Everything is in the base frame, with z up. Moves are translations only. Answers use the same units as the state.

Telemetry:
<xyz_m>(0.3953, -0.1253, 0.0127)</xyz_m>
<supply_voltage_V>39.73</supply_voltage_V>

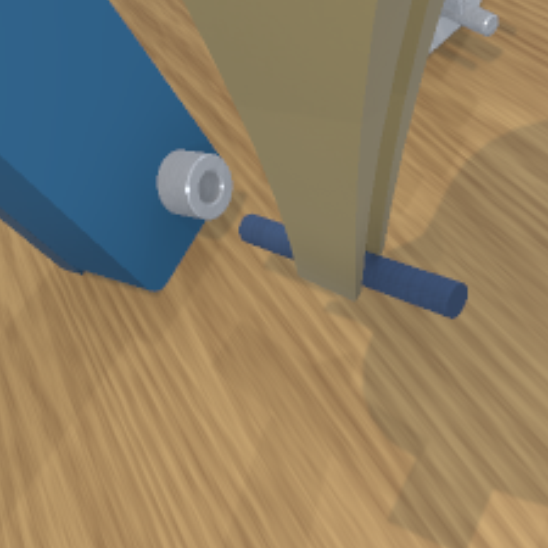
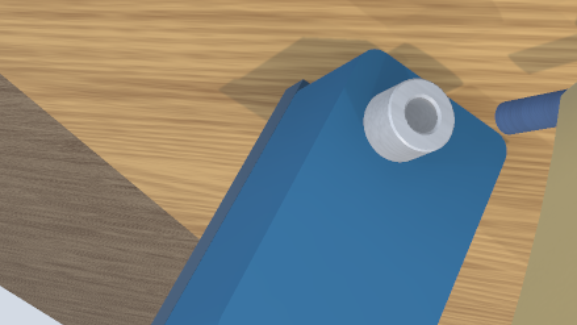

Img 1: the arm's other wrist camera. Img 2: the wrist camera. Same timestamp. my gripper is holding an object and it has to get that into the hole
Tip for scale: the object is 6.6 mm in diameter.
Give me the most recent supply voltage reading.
39.73 V

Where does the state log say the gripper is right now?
(0.3953, -0.1253, 0.0127)
